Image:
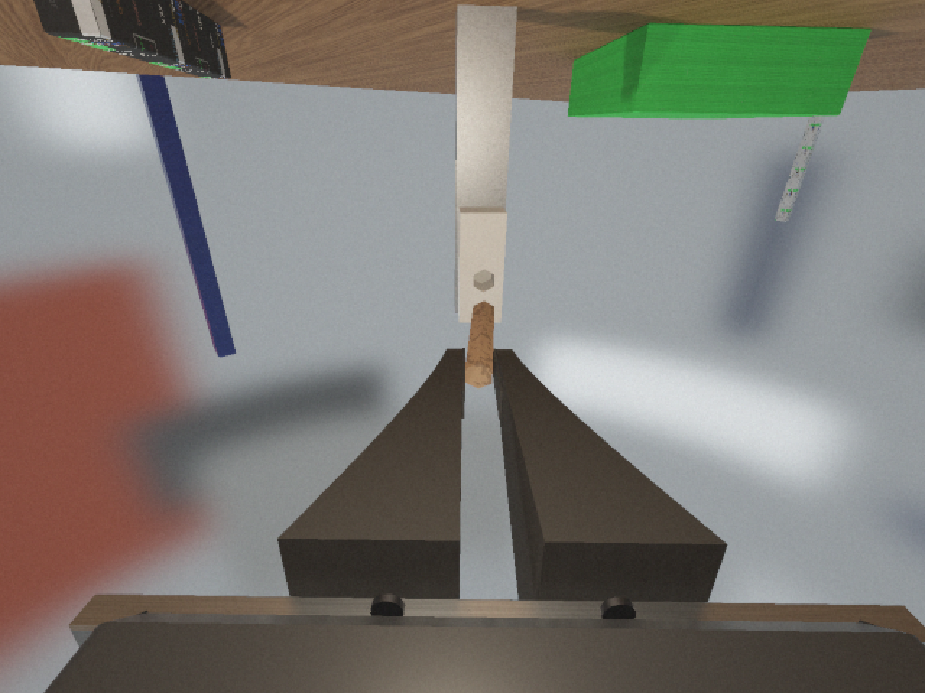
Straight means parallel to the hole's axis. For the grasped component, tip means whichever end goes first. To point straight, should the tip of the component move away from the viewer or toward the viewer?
away
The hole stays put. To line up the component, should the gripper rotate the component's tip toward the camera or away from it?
Rotate the tip 2° away from the camera.
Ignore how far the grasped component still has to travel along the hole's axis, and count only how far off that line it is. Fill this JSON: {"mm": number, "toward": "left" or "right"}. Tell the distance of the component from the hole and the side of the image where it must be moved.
{"mm": 4, "toward": "right"}
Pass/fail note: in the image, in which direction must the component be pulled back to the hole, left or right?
Right
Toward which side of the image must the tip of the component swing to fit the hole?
Left
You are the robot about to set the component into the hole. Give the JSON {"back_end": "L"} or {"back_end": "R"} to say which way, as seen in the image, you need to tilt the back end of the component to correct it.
{"back_end": "R"}
